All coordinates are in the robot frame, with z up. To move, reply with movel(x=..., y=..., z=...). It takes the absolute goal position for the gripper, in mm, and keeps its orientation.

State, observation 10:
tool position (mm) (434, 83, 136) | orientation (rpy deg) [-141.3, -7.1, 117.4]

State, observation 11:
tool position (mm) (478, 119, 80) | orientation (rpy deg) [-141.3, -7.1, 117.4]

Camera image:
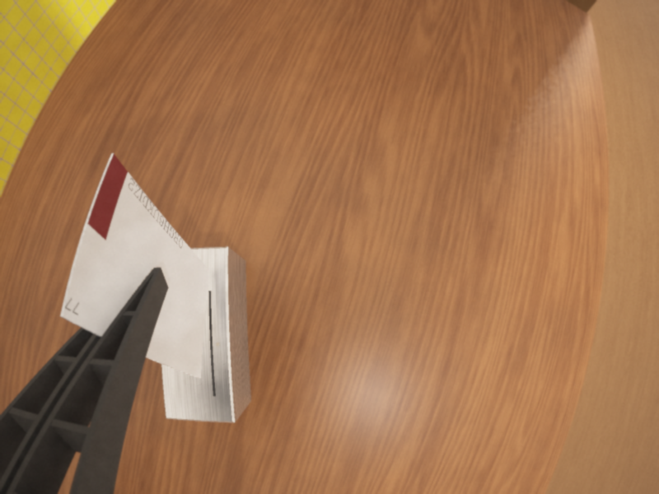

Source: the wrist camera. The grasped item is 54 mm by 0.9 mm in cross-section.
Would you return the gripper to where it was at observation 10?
movel(x=434, y=83, z=136)

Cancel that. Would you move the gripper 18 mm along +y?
movel(x=478, y=137, z=80)
